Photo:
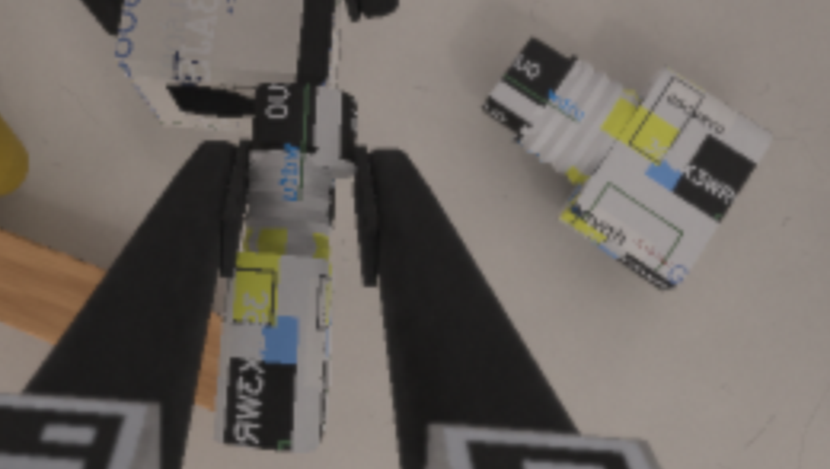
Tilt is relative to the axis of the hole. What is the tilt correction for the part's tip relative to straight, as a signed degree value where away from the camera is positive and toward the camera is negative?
+4°
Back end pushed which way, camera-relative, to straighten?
Toward the camera.
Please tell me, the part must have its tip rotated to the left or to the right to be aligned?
To the right.
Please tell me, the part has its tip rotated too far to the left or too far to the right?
Too far to the left.
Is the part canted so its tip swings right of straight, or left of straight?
Left
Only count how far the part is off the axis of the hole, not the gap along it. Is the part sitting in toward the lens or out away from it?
in
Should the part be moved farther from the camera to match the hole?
Yes
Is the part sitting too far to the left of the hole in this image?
No
